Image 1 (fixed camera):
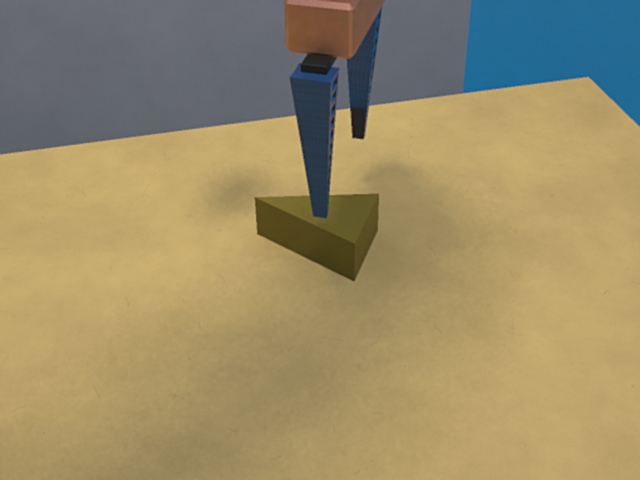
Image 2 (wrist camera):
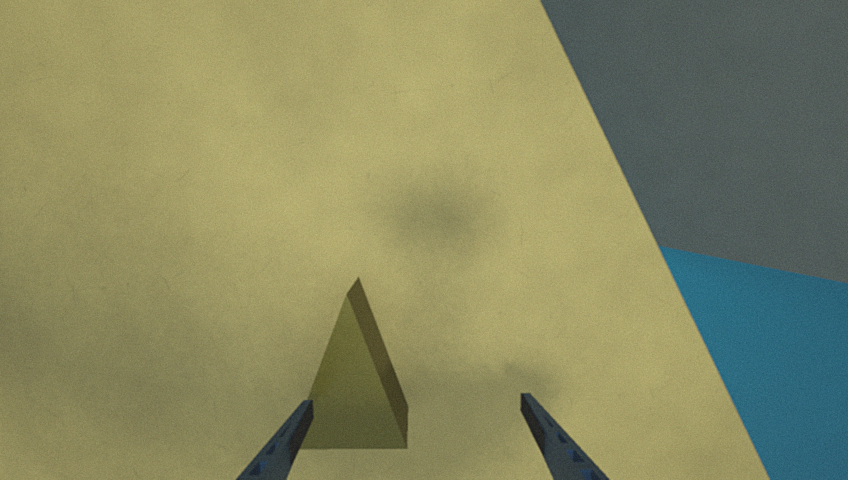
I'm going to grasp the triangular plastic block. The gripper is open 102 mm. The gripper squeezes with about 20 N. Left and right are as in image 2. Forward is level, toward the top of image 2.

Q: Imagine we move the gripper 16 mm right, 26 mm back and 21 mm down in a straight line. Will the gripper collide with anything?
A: Yes
